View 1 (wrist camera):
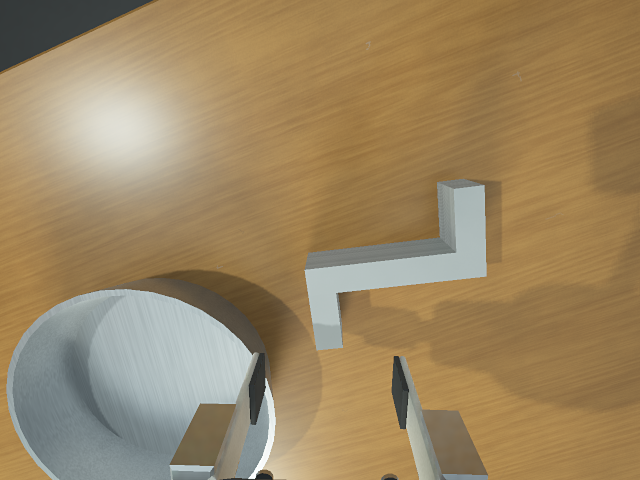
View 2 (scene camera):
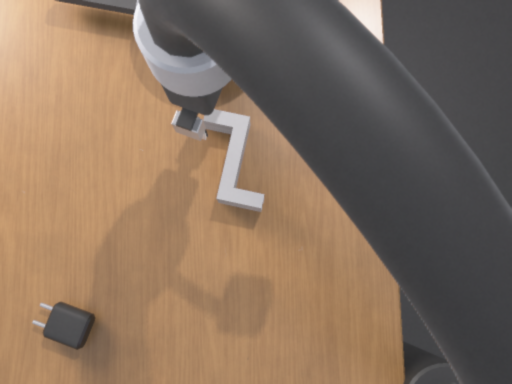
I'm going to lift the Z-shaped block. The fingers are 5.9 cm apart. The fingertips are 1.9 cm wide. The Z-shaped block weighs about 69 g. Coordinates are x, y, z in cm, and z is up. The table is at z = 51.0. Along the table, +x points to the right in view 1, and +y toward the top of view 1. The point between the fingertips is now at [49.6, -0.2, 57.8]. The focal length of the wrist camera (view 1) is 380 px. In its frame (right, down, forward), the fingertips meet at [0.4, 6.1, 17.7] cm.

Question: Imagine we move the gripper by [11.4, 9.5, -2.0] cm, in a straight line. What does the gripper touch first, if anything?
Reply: Nothing

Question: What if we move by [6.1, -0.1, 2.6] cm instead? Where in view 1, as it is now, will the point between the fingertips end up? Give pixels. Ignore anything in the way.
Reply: [482, 417]

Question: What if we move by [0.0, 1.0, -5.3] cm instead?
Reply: [329, 304]

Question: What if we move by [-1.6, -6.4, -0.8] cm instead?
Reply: [298, 468]

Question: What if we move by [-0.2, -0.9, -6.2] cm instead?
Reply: [326, 326]

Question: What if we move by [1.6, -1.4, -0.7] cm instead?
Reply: [360, 389]

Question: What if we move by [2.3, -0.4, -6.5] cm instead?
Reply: [365, 317]

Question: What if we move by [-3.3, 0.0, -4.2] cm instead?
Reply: [272, 328]
